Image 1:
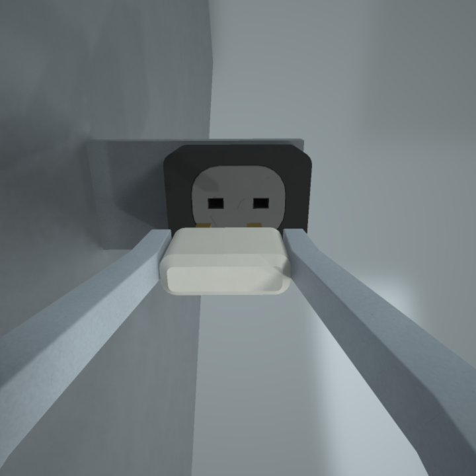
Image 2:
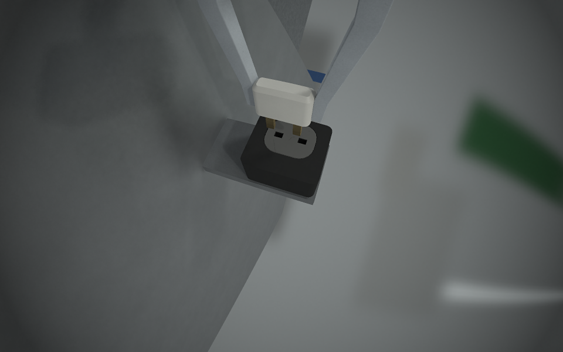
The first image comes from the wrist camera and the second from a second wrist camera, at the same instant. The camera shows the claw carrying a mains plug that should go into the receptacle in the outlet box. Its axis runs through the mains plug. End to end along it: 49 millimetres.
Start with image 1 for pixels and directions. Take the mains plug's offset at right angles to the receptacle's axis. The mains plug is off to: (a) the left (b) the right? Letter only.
a

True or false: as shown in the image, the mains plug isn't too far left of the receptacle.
False

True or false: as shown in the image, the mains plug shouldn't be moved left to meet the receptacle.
True

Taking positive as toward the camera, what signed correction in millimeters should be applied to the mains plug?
+6 mm

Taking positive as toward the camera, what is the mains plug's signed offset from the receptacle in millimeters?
-6 mm

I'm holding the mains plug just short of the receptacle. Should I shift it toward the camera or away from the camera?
I should shift it toward the camera.
